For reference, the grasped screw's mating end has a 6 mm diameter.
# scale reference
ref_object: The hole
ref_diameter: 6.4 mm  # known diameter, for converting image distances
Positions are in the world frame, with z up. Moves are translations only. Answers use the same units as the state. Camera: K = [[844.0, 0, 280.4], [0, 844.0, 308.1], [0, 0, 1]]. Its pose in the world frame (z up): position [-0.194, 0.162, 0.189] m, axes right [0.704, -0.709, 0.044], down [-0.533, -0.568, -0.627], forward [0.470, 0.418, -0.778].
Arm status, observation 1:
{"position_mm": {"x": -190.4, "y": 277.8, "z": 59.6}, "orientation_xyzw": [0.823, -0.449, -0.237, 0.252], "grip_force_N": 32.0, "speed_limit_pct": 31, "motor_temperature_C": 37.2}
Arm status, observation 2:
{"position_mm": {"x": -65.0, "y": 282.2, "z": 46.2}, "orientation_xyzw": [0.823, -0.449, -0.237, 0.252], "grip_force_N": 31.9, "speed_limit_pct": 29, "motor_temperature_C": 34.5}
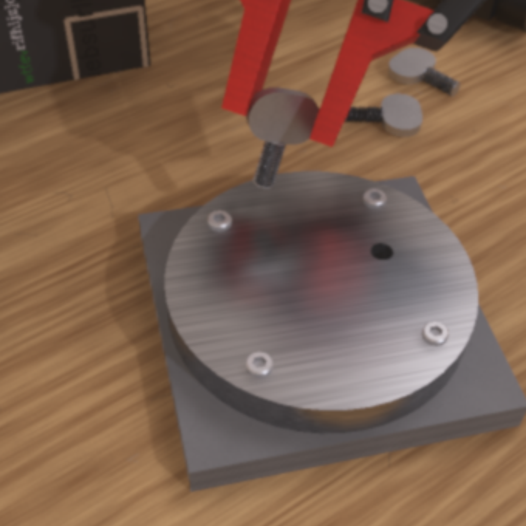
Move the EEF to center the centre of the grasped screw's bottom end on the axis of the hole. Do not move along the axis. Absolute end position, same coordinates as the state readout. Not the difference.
{"x": -51.8, "y": 248.8, "z": 46.2}
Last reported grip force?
31.9 N
